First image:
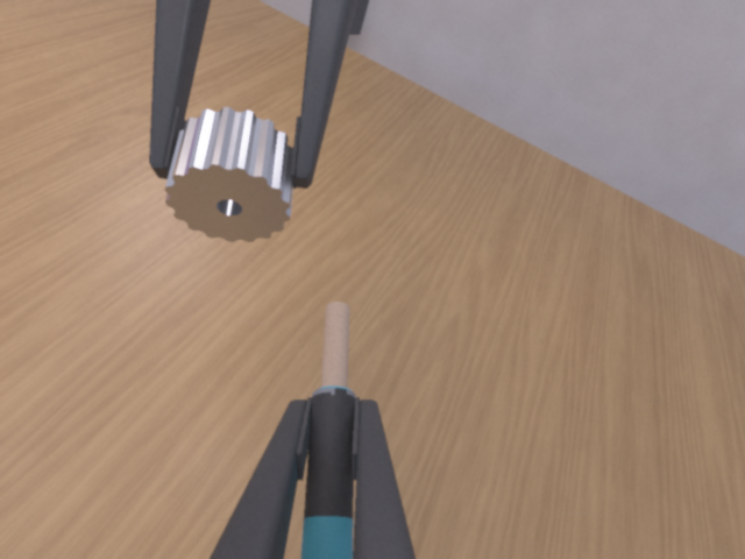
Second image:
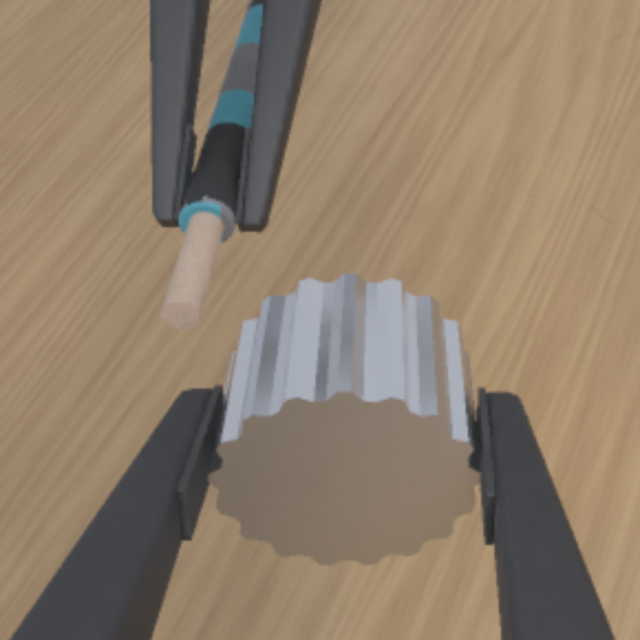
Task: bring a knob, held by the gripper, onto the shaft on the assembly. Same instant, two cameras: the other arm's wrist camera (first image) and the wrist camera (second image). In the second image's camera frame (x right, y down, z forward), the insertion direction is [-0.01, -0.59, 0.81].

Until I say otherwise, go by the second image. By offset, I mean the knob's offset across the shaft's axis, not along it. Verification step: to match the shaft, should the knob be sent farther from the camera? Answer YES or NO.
YES

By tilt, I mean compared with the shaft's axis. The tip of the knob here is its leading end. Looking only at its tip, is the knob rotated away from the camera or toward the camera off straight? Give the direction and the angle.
Away from the camera, 2°

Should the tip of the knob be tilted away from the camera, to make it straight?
No

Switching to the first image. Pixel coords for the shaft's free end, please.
x=337, y=307

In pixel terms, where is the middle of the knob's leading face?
x=229, y=207

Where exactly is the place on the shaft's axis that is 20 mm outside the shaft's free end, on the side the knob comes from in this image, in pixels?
x=340, y=248

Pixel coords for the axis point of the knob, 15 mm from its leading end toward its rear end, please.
x=236, y=166

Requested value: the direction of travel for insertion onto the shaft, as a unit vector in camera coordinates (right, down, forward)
[0.00, 0.84, -0.54]

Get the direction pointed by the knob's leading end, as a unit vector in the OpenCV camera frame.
[0.02, 0.86, -0.51]

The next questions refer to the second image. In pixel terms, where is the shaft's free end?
x=180, y=315

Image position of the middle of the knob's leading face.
x=351, y=363

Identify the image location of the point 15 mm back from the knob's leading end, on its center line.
x=347, y=451

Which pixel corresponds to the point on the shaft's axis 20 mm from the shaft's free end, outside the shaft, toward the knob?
x=153, y=411

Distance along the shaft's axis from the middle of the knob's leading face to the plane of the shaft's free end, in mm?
22.3 mm

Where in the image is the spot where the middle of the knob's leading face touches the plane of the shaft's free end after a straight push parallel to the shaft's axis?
x=358, y=257

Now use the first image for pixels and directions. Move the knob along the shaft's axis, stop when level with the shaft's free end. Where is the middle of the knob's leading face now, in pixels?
x=214, y=277
